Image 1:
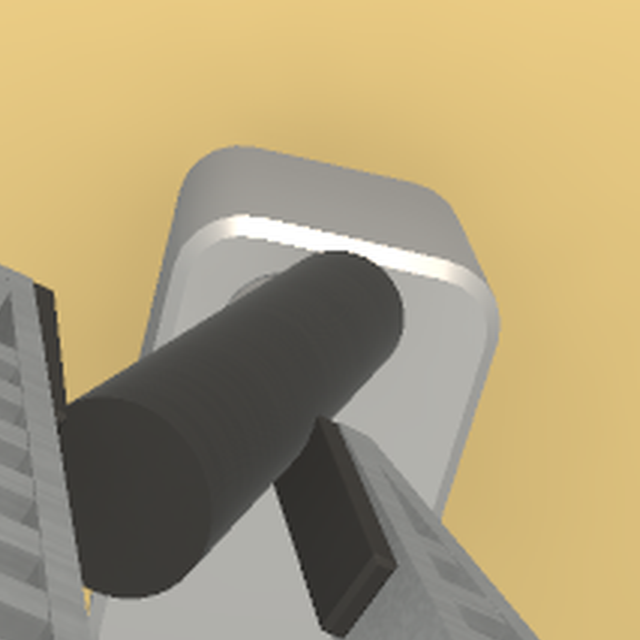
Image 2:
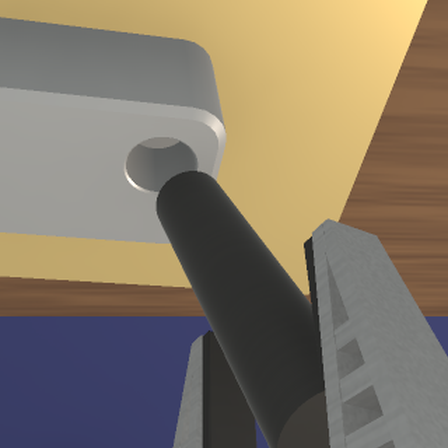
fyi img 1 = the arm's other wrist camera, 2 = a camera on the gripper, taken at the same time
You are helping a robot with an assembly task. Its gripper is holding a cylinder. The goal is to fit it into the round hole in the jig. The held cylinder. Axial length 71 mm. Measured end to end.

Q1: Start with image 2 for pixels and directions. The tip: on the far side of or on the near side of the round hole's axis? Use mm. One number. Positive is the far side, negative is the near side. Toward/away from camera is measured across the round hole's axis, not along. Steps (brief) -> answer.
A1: Image 2: tip at (189, 203), round hole at (161, 166)
Image 1: tip at (339, 313), round hole at (285, 334)
Let g be the gap along the axis, d the offset away from image 2's camera, and s the offset to the right in image 2
s ≈ 5.5 mm
In image 2 it looks 8.2 mm out along the axis: 0.63 g + 0.78 d - 0.02 s = 8.2
In image 1 it looks 6.4 mm across the axis (right is positive): 0.99 d + 0.11 s = 6.4
Solving: g = 5.9 mm, d = 5.9 mm
Answer: 5.9
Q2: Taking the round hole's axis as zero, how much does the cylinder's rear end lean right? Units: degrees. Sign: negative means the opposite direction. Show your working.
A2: Tip at (189, 203)
50 mm back along its center line: (271, 335)
If it were straight, that would be at (213, 420)
The difference has a component of 62.6 px right
At about 6.62 px/mm, that's 62.6 / 6.62 = 9.5 mm
Its rear end leans asin(9.5 / 50) = 11° that way, so its tip points left
Answer: 11
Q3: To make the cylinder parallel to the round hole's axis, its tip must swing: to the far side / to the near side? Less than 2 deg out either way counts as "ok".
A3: near side
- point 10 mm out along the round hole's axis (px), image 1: (288, 370)
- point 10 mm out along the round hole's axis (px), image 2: (162, 197)
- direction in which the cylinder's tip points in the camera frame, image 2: [-0.25, -0.28, 0.93]
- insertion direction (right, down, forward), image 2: [-0.08, -0.58, 0.81]
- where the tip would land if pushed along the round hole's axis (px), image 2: (187, 184)
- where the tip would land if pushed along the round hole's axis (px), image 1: (335, 293)
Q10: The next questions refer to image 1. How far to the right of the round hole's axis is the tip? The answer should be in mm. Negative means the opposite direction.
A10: 6.6
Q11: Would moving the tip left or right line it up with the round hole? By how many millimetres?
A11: left, 6.6 mm
